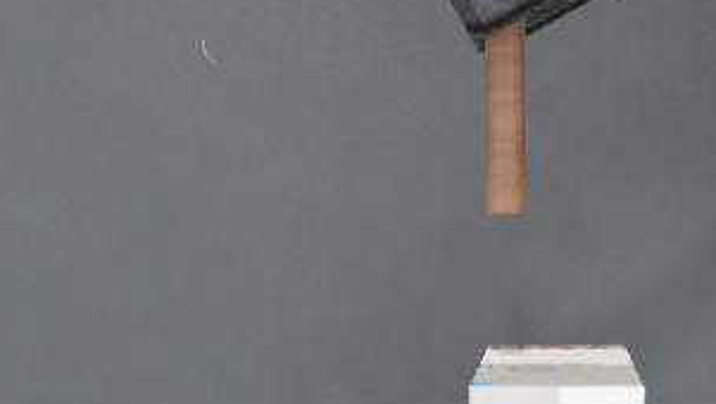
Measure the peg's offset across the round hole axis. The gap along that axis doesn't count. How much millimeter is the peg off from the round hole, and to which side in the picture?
3.5 mm to the left

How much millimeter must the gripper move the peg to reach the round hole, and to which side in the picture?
3.5 mm to the right
